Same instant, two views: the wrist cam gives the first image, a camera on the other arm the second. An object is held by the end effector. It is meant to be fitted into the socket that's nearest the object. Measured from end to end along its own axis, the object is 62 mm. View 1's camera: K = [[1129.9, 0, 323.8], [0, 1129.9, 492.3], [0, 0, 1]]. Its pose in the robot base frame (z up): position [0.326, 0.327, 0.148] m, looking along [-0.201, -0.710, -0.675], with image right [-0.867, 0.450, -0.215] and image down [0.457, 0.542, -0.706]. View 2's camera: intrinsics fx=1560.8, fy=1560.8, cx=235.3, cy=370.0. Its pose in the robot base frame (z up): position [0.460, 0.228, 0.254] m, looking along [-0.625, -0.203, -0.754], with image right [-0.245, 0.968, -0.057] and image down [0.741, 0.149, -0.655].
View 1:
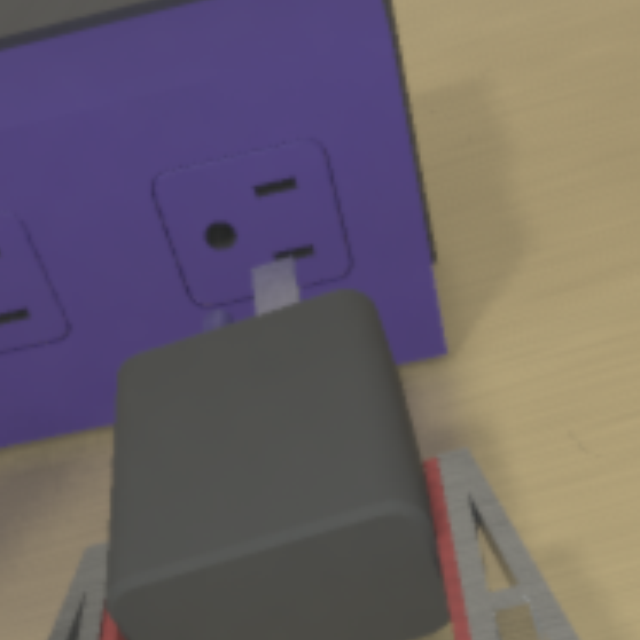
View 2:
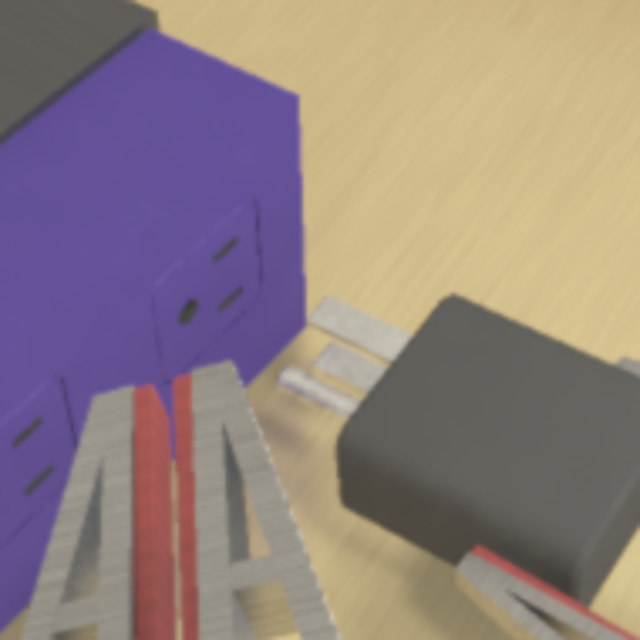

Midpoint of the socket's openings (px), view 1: (254, 228)
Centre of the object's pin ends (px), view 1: (254, 309)
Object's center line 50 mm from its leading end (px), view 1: (278, 538)
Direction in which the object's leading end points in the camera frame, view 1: [-0.10, -0.67, 0.73]
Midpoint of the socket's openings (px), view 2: (209, 292)
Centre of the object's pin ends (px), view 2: (302, 352)
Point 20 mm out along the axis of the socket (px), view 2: (300, 340)
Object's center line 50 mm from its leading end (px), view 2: (563, 480)
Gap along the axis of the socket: 21.0 mm
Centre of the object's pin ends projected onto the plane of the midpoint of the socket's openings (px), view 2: (208, 301)
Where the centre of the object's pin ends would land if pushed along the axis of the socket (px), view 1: (253, 238)
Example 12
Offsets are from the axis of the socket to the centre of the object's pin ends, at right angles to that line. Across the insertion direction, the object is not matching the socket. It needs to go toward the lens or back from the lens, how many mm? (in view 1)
Toward the lens, 2.0 mm.
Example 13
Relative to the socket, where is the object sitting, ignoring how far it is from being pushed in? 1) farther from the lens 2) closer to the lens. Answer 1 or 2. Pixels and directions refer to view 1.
1
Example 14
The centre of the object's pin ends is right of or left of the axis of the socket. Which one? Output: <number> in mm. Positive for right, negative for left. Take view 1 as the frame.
-0.2
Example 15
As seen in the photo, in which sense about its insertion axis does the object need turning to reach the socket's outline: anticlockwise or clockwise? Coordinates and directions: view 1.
clockwise
